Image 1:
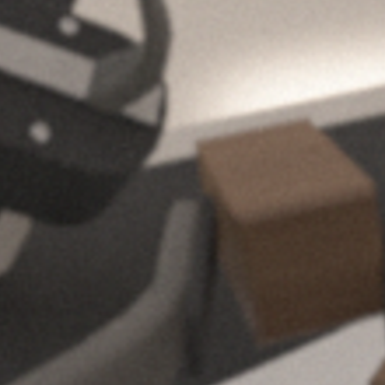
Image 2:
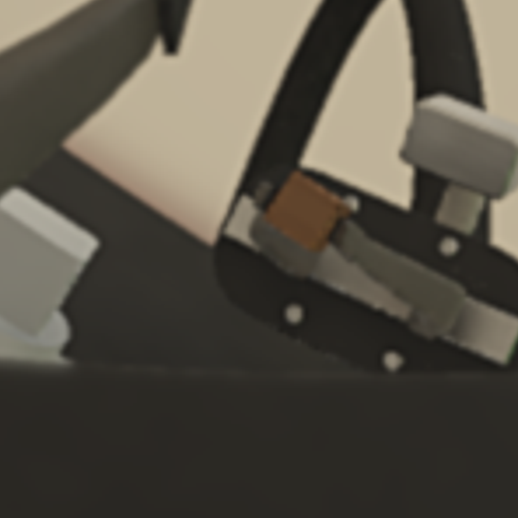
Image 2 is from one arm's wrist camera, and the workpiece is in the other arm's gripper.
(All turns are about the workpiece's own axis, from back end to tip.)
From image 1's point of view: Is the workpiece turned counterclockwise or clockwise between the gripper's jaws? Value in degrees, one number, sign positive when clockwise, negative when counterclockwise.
-9
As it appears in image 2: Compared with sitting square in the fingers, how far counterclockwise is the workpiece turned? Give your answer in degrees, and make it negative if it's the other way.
-9
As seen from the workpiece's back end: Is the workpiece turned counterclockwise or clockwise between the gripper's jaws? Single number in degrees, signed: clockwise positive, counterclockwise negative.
-9
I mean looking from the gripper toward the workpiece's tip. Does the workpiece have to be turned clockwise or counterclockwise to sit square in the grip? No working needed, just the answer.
clockwise
